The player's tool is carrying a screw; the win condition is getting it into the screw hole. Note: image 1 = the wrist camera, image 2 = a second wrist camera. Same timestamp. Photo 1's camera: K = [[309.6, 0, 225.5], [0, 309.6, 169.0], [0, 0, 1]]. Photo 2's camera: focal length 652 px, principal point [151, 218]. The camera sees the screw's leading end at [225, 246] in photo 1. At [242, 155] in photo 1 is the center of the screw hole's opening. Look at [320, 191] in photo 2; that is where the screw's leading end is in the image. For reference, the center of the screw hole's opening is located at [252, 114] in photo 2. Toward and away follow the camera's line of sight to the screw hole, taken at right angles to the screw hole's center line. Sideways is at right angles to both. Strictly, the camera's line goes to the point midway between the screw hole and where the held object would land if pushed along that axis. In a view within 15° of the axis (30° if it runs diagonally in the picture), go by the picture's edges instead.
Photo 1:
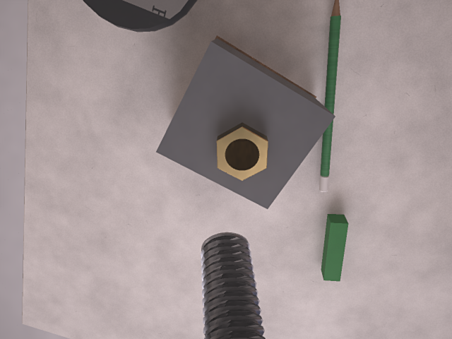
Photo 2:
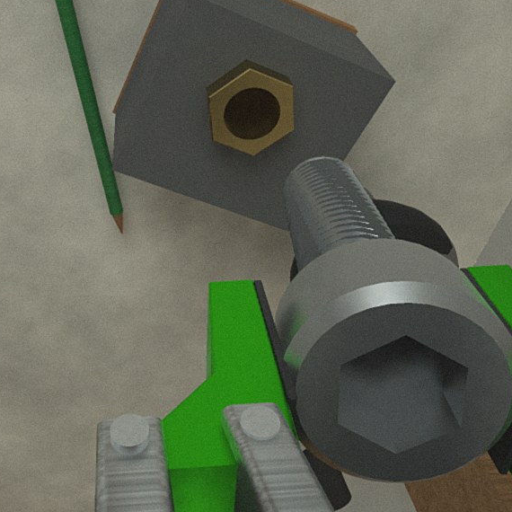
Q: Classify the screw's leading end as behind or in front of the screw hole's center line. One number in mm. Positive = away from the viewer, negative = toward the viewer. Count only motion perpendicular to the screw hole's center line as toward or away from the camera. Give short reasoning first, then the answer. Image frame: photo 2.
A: Photo 2: leading end at [320, 191], screw hole at [252, 114]
Photo 1: leading end at [225, 246], screw hole at [242, 155]
Let g be the gap along the axis, d the offset away from photo 2's camera, and s the offset to the right in photo 2
s ≈ 10.5 mm
In photo 2 it looks 25.1 mm out along the axis: 0.45 g + 0.89 d - 0.04 s = 25.1
In photo 1 it looks 36.5 mm out along the axis: 0.37 g - 0.89 d + 0.25 s = 36.5
Solving: g = 72.4 mm, d = -7.9 mm
Answer: -7.9
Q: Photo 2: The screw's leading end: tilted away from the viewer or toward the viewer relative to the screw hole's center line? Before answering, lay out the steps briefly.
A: If it were straight, the screw would be seen about 35° from end-on
It's seen about 18° from end-on
Its tail end leans 35 - 18 = 17° toward the viewer, so its leading end points away from the viewer
Answer: away
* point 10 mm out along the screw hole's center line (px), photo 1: [242, 161]
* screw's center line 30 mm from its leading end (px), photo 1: [232, 322]
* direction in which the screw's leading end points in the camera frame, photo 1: [-0.09, -0.64, 0.76]
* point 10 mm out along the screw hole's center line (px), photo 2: [256, 126]
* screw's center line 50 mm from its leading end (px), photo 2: [350, 266]
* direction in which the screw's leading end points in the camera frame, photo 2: [0.13, -0.33, 0.94]
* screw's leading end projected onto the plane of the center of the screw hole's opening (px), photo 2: [272, 84]
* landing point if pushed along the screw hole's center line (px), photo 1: [229, 171]
